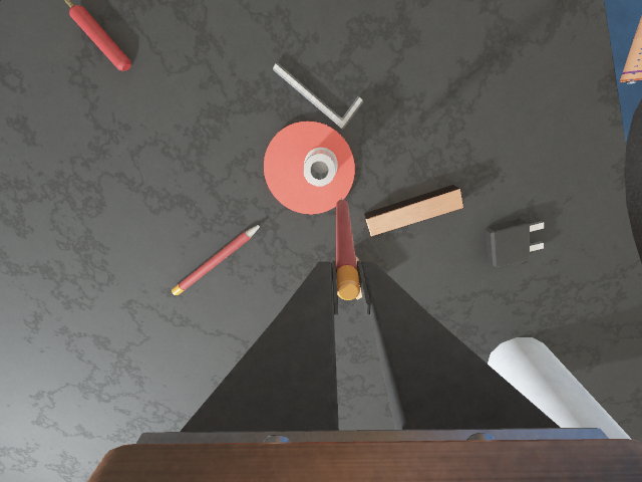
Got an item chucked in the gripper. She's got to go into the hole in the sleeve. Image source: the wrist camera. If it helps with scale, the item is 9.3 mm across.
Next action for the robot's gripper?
Move the item 18.1 mm left and 22.4 mm up in the image. Then guide it straight in.
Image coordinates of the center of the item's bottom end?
(341, 198)
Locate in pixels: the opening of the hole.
(319, 170)
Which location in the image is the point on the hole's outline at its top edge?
(319, 160)
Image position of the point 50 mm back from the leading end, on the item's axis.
(342, 218)
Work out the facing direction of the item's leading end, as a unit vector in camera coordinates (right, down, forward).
[0.02, -0.41, 0.91]
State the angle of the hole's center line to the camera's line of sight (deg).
10°
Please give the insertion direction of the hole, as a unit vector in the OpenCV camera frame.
[0.02, -0.41, 0.91]
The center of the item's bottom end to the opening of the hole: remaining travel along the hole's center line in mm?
Unclear from nearly end-on: roughly 0 to 4 mm. A look from the side would help.
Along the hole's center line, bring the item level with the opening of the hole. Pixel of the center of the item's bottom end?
(341, 197)
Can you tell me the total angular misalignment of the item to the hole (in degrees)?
0°
